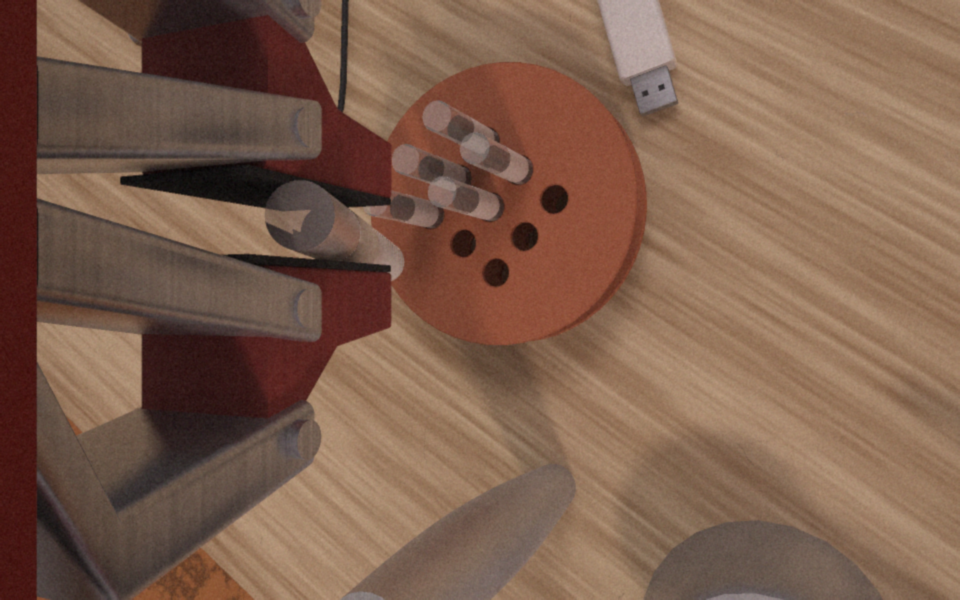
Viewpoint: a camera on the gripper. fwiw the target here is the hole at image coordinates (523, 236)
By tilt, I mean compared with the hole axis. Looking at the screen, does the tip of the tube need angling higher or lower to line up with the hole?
Higher

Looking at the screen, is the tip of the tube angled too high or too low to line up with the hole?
Too low

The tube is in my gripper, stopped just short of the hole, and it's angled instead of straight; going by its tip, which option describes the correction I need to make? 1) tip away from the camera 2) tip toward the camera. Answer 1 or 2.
2

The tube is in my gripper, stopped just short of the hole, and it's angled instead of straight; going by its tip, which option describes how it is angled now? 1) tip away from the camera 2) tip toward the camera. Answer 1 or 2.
1

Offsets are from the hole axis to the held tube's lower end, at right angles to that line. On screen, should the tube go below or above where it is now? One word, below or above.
above
